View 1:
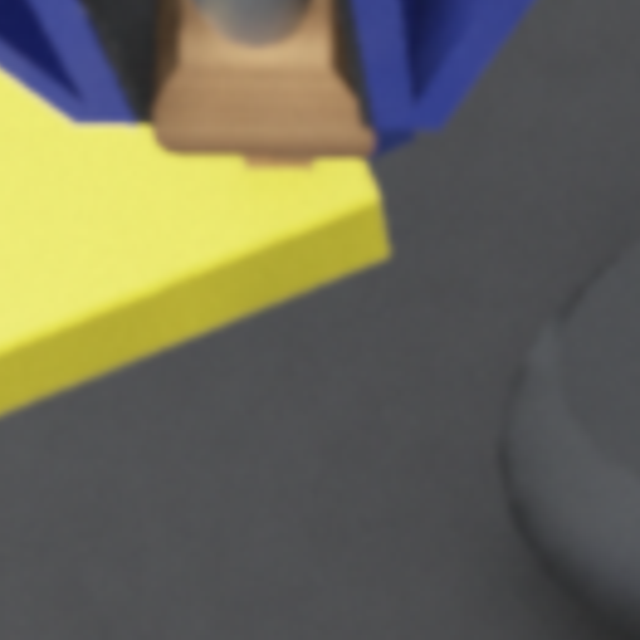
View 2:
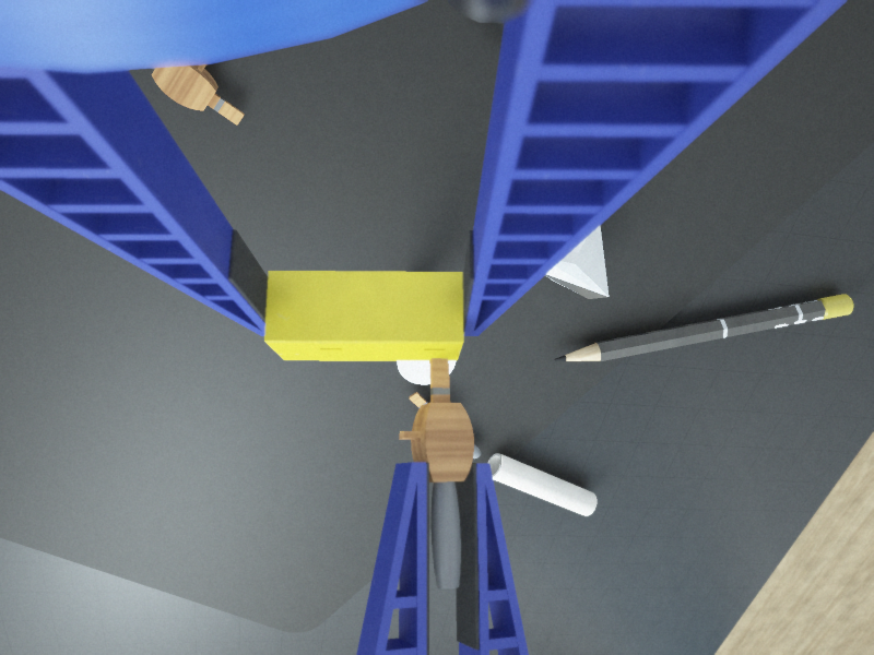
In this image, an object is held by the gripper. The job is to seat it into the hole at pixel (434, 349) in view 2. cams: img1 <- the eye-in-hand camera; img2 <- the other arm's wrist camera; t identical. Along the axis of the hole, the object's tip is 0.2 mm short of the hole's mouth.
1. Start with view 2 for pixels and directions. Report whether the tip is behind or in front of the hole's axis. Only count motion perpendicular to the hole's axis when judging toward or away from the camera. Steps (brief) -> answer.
View 2: tip at [439, 358], hole at [434, 349]
View 1: tip at [280, 162], hole at [203, 31]
Let g be the gap along the axis, d the offset away from view 2's camera, and s the offset to the right in view 2
s ≈ 1.0 mm
In view 2 it looks 2.2 mm out along the axis: 0.98 g + 0.2 d = 2.2
In view 1 it looks -9.0 mm out along the axis: 0.31 g - 0.95 d + 0.08 s = -9.0
Solving: g = 0.3 mm, d = 9.6 mm
Answer: Behind
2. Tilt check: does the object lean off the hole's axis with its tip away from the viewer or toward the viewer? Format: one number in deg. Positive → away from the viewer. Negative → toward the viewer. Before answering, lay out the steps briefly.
Tip at [439, 358]
50 mm back along its center line: [447, 582]
If it were straight, that would be at [439, 582]
The difference has a component of 0.0 px toward the viewer
At about 0.64 px/mm, that's 0.0 / 0.64 = 0.0 mm
Its tail end leans asin(0.0 / 50) = 0° that way
Answer: 0
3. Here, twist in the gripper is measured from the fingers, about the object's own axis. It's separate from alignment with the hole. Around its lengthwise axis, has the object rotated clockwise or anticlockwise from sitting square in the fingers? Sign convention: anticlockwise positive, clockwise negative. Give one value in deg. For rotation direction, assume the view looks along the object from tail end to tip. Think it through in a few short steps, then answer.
Across its tip, its midline runs from [431, 358] to [446, 359]
Square in the fingers, that would run from [431, 358] to [446, 359]
So it's rolled about 0°
Answer: 0
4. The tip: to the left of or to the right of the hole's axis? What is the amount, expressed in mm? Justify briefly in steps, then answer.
Tip at [439, 358], hole at [434, 349]
Gap along the axis ≈ 0.2 mm
Pushed straight in, it lands at [439, 357]
Its miss has a component of 4.4 px to the right
Scale that way ≈ 4.34 px/mm
Offset = 4.4 / 4.34 = 1.0 mm
Answer: 1.0 mm right
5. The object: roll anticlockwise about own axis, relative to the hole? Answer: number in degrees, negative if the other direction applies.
-23
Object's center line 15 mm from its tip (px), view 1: [268, 90]
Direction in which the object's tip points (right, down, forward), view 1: [-0.04, 0.25, 0.97]
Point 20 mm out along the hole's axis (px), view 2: [434, 440]
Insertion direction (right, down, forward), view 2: [0.00, -0.97, 0.23]
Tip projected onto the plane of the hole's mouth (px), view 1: [280, 163]
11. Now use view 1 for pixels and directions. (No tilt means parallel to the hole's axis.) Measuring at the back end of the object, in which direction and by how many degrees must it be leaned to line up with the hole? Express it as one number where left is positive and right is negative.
+2°
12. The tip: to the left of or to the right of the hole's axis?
Right
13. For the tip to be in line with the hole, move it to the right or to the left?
Left
